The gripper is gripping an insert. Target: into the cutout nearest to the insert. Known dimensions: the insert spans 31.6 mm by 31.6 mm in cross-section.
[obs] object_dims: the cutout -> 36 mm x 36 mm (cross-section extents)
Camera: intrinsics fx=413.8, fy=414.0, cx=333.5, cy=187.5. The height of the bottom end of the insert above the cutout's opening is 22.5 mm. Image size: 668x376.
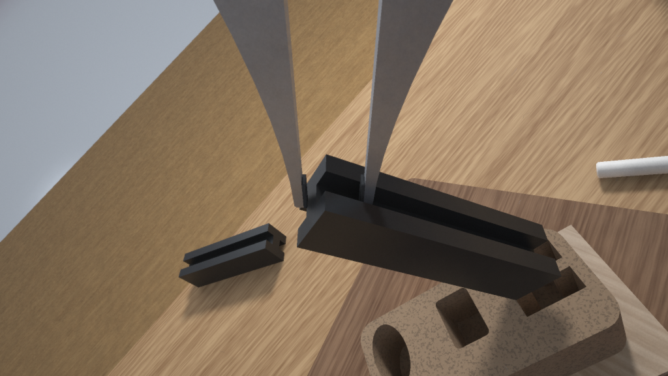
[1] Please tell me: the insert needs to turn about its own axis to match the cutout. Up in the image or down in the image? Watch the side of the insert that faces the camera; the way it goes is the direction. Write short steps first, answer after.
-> Across its tip, its midline runs from (521, 238) to (537, 288)
Matched to the cutout, that would run from (515, 243) to (543, 284)
So it's rolled about 16° down in the image
Answer: up

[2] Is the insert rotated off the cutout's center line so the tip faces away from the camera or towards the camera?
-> towards

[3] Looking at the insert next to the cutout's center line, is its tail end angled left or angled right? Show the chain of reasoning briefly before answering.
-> Tip at (529, 262)
50 mm back along its center line: (456, 242)
If it were straight, that would be at (505, 218)
The difference has a component of 55.2 px left
At about 2.07 px/mm, that's 55.2 / 2.07 = 26.7 mm
Its tail end leans asin(26.7 / 50) = 32° that way, so its tip points right
Answer: left

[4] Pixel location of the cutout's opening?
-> (537, 276)

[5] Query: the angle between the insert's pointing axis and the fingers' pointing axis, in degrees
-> 65 deg

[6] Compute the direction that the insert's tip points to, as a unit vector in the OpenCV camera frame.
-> [0.91, 0.27, 0.33]

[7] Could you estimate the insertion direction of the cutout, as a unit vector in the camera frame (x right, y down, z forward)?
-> [0.53, 0.54, 0.65]

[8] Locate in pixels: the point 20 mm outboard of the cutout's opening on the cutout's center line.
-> (530, 262)

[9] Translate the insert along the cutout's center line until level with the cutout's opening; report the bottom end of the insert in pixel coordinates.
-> (537, 278)

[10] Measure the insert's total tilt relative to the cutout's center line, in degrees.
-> 33 deg
